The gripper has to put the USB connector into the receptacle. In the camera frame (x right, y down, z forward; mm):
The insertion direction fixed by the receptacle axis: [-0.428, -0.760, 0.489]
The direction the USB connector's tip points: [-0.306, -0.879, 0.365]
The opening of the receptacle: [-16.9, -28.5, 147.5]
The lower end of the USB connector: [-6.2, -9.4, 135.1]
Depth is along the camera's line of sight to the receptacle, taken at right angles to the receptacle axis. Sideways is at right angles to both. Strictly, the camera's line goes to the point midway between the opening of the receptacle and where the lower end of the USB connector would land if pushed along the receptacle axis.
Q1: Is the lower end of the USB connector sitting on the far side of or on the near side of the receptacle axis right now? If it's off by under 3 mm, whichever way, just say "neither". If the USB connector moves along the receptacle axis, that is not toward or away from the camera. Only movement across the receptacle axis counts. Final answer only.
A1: neither

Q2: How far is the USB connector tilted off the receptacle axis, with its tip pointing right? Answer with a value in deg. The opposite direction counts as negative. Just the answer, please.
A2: 9

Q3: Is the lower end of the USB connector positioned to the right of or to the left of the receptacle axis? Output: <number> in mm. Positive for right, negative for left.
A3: -0.1

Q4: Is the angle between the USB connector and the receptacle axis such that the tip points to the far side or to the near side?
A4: Near side
